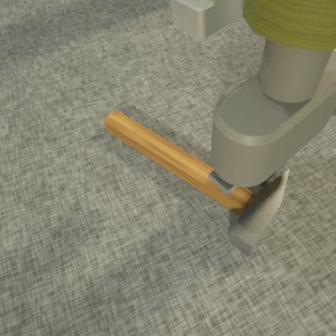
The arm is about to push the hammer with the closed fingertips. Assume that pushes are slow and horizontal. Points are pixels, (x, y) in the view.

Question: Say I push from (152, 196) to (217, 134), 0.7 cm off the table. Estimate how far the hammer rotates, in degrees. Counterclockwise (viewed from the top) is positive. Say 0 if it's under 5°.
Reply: -45
